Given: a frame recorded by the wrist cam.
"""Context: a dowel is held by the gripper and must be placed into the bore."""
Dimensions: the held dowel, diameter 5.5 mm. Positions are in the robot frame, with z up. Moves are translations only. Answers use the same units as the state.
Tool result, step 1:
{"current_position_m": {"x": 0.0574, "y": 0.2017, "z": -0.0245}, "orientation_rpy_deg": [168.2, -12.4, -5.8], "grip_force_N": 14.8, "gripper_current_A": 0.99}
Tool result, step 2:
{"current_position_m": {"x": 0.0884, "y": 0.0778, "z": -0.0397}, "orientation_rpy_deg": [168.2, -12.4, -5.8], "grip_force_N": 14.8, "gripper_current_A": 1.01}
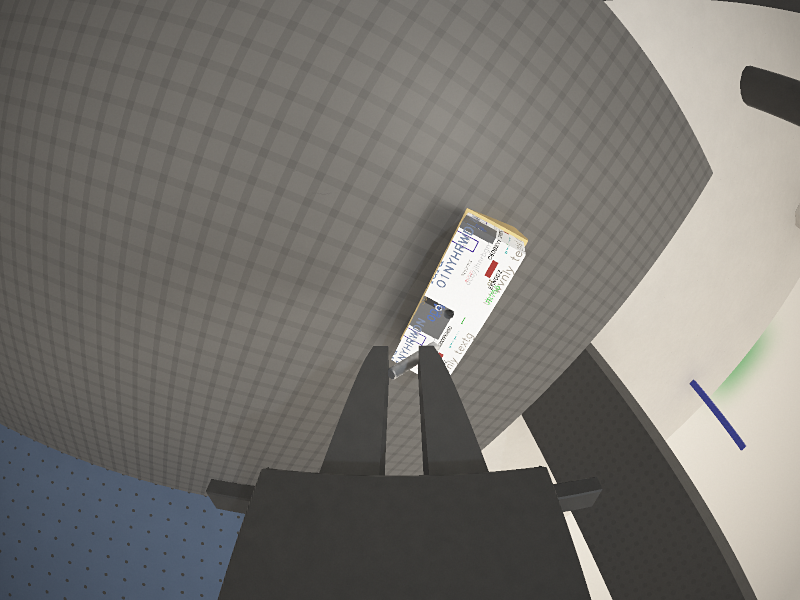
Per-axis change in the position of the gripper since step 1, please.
{"x": 0.0310, "y": -0.1239, "z": -0.0152}

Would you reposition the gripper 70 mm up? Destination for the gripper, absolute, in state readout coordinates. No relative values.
{"x": 0.0884, "y": 0.0778, "z": 0.0303}
